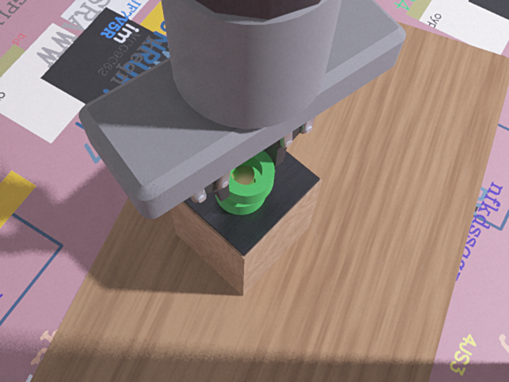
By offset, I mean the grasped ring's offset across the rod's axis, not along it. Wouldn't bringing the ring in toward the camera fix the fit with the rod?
No
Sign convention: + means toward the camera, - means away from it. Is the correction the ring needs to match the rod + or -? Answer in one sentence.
The correction is -.
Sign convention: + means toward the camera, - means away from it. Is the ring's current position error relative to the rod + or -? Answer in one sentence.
The error is +.
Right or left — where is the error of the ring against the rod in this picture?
Right
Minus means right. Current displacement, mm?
-3.2 mm
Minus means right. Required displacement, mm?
3.2 mm
